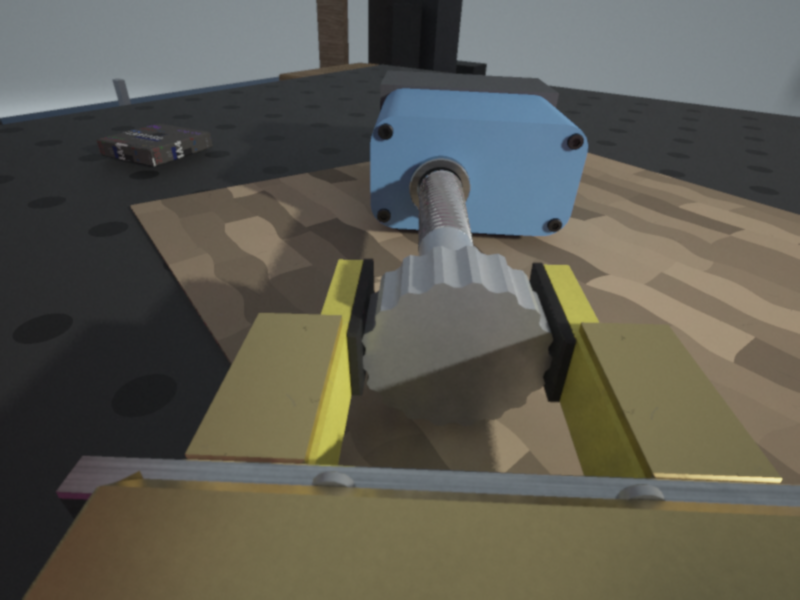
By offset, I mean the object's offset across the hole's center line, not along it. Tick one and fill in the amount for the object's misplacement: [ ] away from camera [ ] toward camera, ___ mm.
Toward camera, 2 mm
